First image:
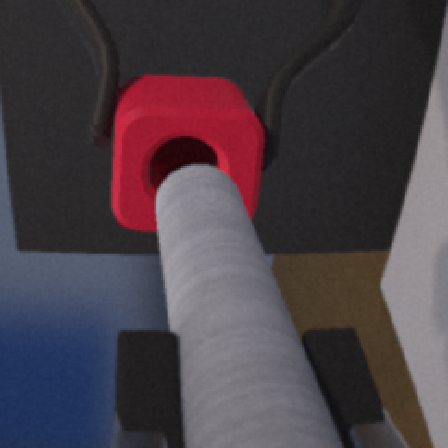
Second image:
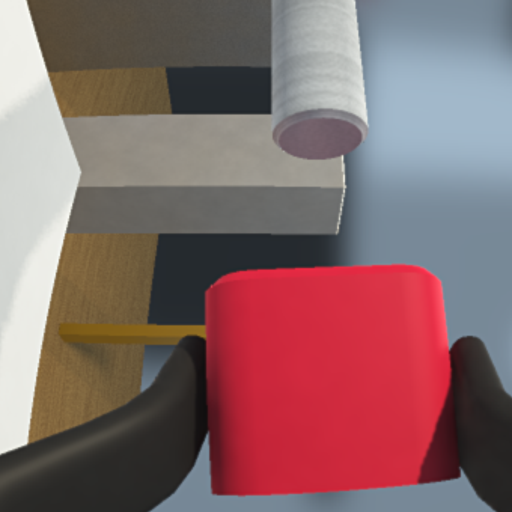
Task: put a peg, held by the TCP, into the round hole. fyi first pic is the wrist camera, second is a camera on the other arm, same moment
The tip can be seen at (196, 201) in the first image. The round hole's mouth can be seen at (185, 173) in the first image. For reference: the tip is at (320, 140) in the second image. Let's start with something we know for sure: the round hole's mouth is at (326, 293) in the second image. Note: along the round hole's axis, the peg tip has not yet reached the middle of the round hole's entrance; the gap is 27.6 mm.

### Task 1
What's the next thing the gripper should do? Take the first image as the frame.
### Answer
Move the peg 1 mm left and 5 mm away from the camera. Then push it straight in.
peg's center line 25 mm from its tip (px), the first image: (212, 258)
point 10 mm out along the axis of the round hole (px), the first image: (188, 189)
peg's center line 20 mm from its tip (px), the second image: (315, 54)
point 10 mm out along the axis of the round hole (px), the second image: (323, 239)
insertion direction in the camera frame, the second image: [0.07, 0.95, -0.30]
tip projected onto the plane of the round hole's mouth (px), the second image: (328, 285)
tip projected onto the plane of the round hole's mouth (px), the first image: (185, 154)
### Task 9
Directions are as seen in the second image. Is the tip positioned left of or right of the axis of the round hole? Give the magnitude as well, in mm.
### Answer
0 mm
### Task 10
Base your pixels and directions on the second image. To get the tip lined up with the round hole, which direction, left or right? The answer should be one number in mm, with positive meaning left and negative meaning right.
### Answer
0
